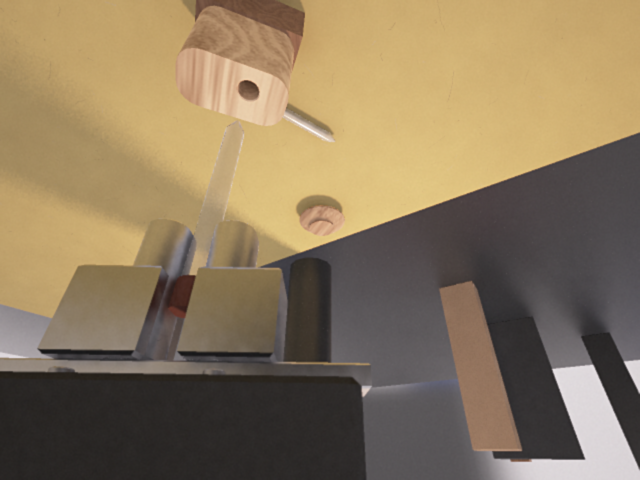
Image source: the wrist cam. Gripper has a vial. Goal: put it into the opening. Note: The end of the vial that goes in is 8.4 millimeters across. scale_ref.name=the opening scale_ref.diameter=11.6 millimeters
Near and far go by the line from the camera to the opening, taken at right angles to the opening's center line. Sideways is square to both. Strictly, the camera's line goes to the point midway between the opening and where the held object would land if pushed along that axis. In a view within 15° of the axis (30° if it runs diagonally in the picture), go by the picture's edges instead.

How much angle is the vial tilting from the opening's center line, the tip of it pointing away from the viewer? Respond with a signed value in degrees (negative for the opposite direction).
+1
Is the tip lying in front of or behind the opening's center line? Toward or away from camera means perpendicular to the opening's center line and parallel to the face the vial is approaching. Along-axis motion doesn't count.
in front
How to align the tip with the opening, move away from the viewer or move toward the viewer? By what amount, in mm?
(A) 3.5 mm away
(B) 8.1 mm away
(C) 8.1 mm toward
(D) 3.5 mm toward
A
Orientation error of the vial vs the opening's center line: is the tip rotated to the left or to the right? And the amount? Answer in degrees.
0 degrees
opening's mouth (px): x=248, y=90
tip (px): x=237, y=122
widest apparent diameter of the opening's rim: 23 px
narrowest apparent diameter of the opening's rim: 19 px
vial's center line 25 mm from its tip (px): x=227, y=158
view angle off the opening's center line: 34 degrees
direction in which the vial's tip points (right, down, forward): [0.01, -0.81, 0.58]
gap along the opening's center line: 32.0 mm
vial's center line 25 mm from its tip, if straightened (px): x=228, y=158
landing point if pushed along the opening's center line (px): x=247, y=84
